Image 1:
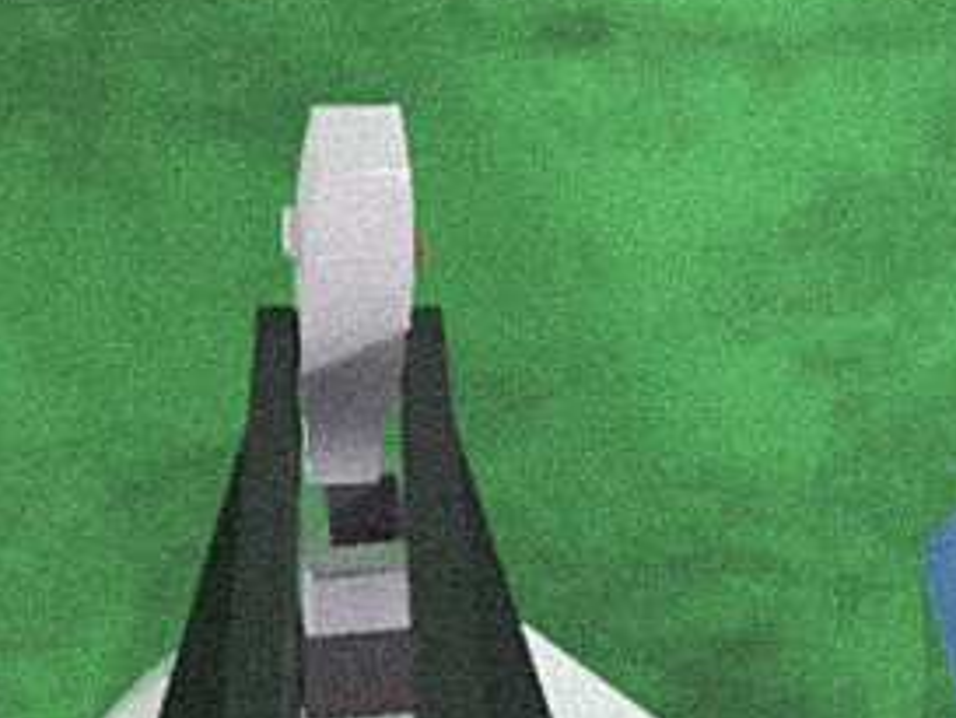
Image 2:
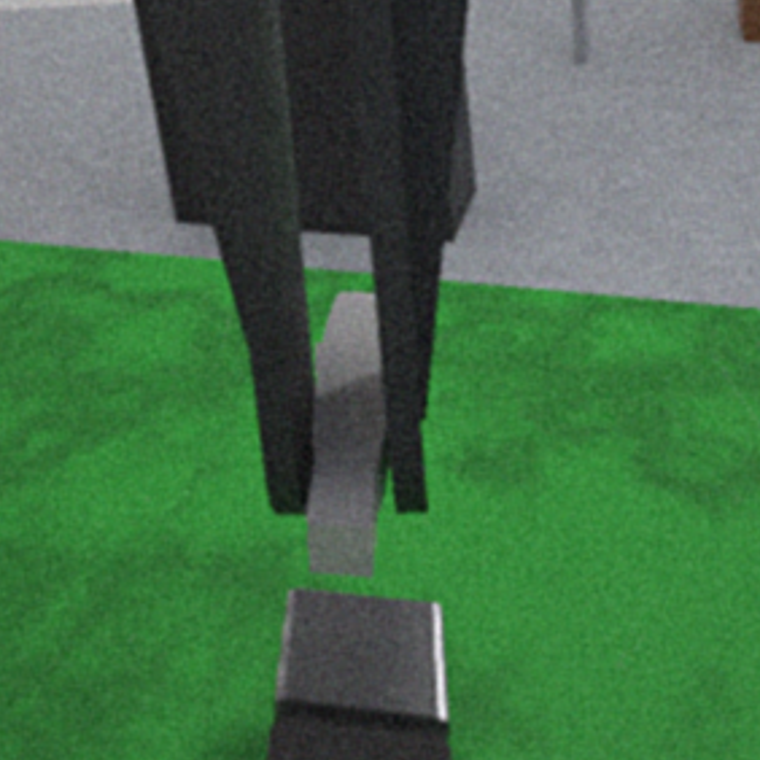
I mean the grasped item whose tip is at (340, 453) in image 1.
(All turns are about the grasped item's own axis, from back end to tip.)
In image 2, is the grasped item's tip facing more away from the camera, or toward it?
toward
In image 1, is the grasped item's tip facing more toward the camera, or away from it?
away
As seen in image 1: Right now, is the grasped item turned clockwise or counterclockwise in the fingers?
counterclockwise
